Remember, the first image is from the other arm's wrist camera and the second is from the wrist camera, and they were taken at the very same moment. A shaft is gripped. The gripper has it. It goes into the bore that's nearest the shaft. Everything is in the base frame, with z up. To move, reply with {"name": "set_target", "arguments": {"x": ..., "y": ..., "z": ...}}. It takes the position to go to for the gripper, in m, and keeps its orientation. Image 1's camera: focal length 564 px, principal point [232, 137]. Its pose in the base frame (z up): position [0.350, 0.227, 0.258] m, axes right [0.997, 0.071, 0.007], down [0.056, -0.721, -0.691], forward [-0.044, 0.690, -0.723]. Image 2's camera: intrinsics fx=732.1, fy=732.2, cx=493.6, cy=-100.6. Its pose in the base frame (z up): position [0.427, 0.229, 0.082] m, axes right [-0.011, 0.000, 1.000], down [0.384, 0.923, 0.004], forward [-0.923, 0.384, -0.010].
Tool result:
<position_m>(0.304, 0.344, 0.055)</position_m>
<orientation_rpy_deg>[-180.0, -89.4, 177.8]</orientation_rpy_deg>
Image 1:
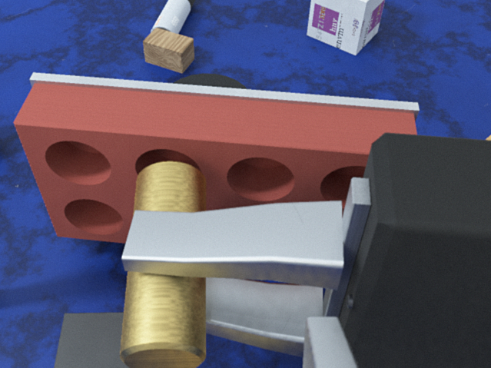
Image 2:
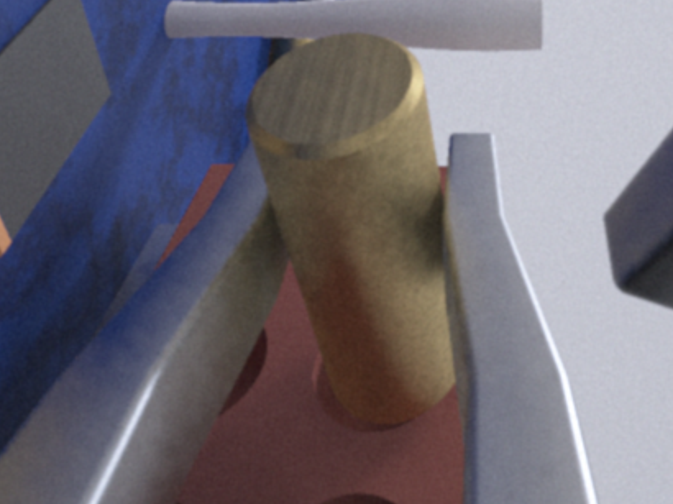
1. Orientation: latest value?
[-180.0, -89.4, 177.8]
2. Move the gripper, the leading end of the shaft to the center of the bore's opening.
{"name": "set_target", "arguments": {"x": 0.301, "y": 0.352, "z": 0.050}}
